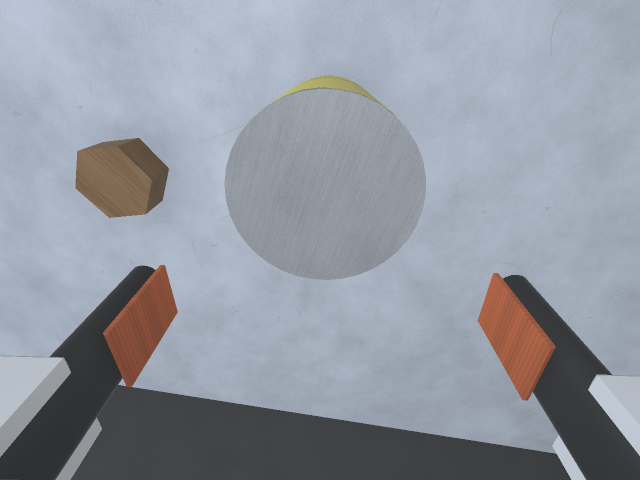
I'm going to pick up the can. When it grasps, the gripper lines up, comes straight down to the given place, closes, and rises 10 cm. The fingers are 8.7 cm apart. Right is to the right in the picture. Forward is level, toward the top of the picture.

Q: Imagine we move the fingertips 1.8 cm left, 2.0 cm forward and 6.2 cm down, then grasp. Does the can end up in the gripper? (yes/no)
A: no

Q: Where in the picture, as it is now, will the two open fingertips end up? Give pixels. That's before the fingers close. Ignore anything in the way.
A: [183, 159] and [390, 162]
